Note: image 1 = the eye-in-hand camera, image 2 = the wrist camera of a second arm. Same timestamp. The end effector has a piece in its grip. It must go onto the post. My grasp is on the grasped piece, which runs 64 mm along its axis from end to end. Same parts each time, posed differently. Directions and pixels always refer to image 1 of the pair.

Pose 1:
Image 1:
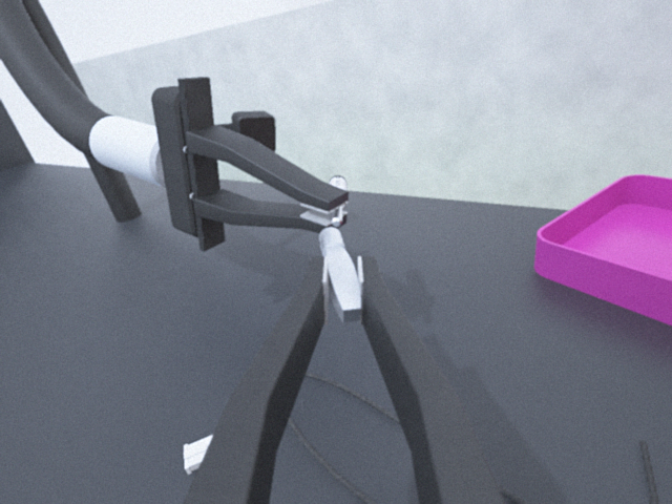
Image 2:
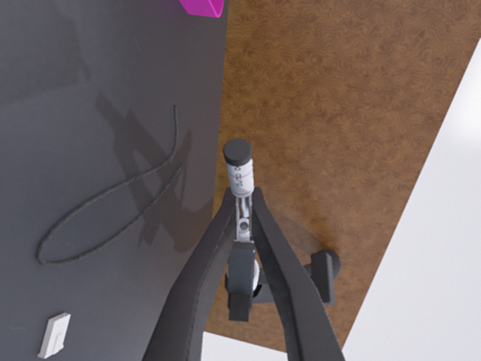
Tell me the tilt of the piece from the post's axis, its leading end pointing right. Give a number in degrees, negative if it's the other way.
-9.6
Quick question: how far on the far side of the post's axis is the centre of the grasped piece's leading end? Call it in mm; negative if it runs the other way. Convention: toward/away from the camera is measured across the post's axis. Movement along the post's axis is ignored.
2
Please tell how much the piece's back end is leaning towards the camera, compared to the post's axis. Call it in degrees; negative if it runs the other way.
-4.2
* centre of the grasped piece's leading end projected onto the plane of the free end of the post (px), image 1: x=330, y=226
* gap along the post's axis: 14 mm

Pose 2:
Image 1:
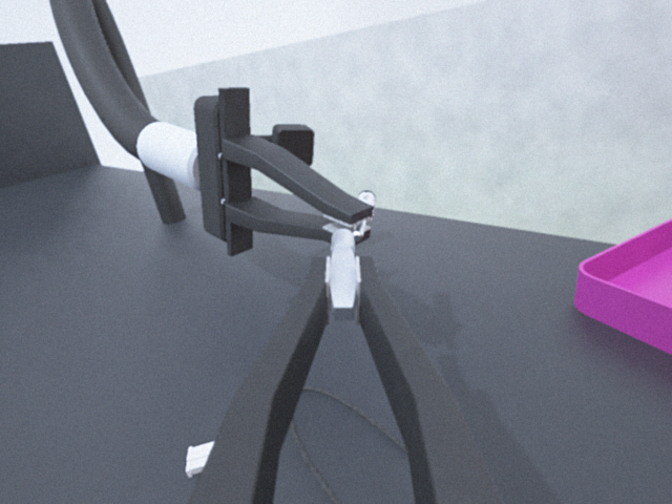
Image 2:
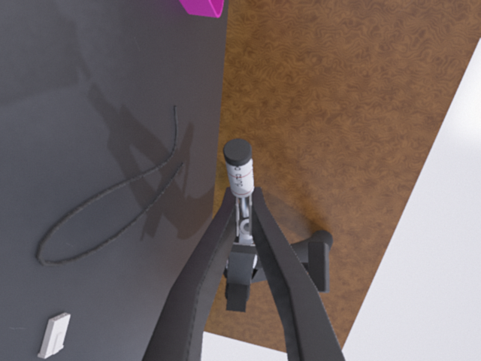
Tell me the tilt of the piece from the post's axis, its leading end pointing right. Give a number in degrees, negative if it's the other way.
-8.7
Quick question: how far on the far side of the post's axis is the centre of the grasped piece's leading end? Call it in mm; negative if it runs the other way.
0
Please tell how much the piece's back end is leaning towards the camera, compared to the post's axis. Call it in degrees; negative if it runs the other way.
-3.6
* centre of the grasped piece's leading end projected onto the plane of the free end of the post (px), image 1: x=344, y=233
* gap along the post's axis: 7 mm

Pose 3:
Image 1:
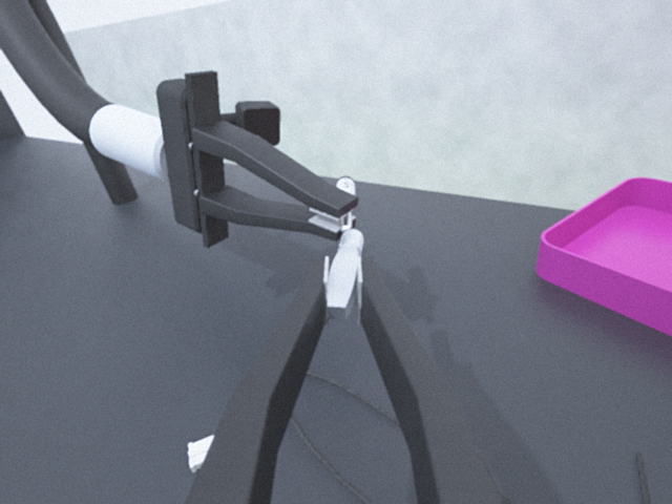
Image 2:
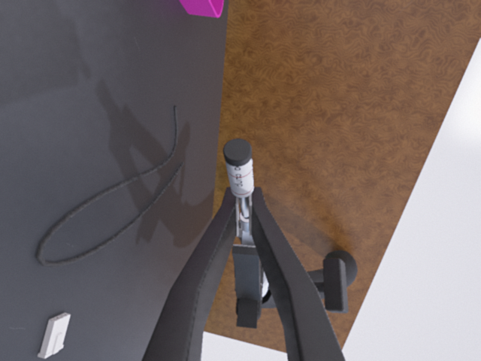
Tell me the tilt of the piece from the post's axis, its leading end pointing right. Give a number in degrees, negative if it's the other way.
7.0
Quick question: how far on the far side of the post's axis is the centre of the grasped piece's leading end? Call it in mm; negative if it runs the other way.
0
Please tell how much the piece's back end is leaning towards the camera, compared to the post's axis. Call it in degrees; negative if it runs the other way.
0.7
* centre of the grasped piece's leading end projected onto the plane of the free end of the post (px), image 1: x=352, y=230
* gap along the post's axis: 10 mm

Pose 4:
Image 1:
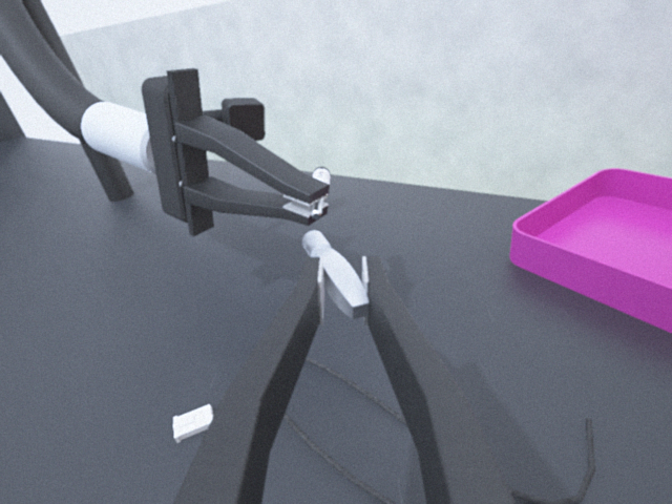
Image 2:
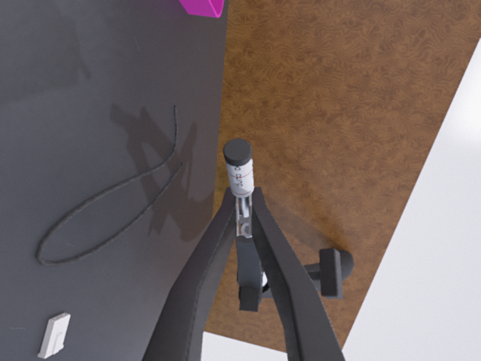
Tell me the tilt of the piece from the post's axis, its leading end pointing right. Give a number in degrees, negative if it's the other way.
-20.7
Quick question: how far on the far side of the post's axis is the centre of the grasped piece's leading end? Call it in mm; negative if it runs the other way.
0
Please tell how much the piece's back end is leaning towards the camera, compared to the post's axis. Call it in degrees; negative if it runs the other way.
3.4
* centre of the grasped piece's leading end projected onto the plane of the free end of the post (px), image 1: x=316, y=215
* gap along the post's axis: 32 mm

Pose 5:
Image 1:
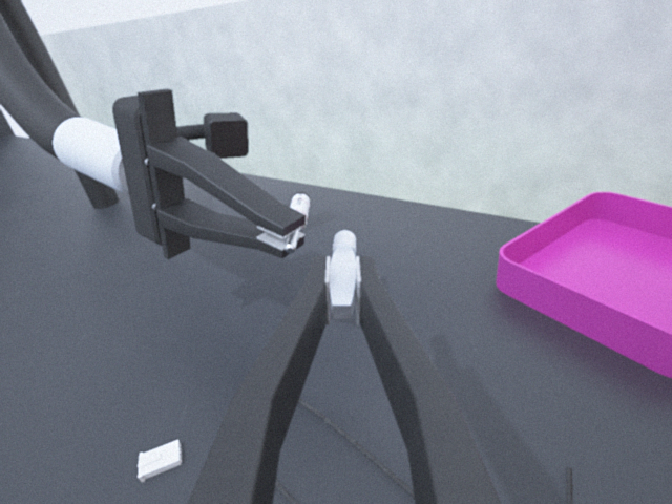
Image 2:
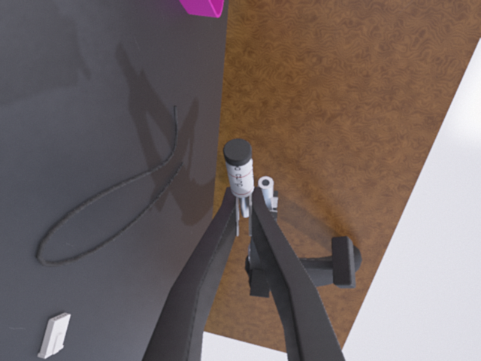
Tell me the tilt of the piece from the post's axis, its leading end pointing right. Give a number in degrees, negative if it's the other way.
1.8
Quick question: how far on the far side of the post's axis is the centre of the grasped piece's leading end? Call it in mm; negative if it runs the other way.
-16
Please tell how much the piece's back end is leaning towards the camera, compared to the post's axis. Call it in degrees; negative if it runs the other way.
1.7
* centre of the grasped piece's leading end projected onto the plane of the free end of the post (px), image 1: x=344, y=231
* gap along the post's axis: 10 mm
